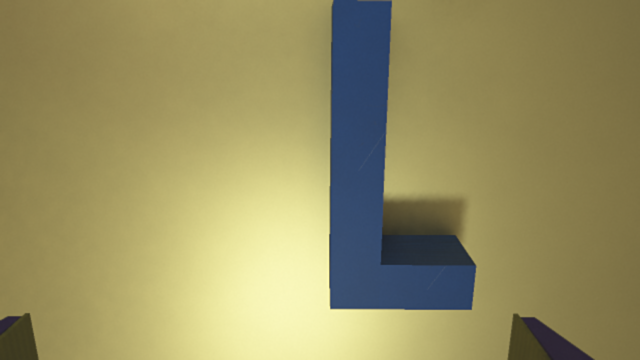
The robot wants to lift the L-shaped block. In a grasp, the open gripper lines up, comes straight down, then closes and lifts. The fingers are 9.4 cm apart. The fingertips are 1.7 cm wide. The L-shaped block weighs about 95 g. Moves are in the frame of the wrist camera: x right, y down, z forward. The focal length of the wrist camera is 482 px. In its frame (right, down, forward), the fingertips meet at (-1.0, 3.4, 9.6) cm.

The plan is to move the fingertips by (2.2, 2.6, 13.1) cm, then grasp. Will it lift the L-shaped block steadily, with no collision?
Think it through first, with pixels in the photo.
Open fingertips: (247, 307) and (446, 307)
Their height above the table: 0.9 cm
Way in: clear.
Between the pads: nothing. They close 0.4 cm to the side of it.
Answer: No.

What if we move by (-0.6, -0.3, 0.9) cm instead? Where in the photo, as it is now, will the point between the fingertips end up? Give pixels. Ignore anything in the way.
(249, 320)

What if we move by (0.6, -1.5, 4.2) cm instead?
(307, 246)
